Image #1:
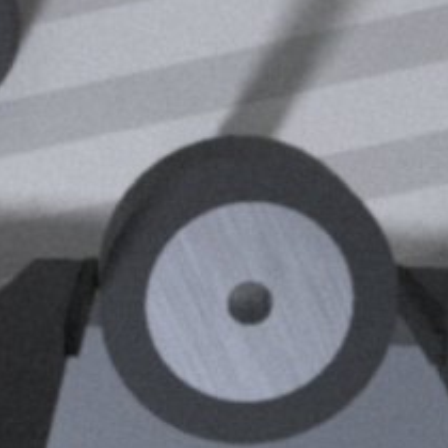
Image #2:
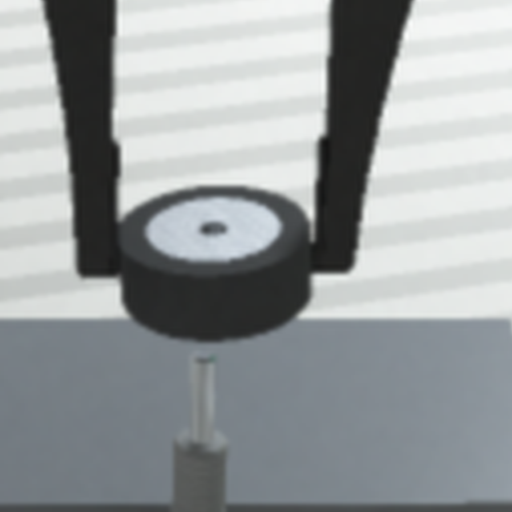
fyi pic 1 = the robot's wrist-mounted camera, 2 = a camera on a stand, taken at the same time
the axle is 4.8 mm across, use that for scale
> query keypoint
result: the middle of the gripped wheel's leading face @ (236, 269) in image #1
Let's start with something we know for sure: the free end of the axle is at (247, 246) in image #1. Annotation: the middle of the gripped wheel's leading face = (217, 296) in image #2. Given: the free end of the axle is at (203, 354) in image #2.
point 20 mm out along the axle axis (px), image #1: (255, 284)
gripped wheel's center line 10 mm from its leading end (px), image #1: (245, 291)
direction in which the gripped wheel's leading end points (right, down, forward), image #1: [-0.06, -0.19, 0.98]
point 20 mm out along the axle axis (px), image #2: (206, 264)
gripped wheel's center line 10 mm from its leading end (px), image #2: (214, 250)
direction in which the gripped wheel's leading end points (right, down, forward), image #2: [0.05, 0.90, 0.43]
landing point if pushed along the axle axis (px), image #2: (215, 353)
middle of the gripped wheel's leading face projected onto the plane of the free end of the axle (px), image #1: (232, 246)
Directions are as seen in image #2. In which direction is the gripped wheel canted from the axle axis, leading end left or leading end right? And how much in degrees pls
5° right
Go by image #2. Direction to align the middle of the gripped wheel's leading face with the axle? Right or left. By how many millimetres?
2.2 mm left
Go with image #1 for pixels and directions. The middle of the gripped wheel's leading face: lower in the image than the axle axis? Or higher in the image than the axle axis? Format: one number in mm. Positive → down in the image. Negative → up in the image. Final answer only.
-0.1
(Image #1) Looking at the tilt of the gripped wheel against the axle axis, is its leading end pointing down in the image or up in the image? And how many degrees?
2° up
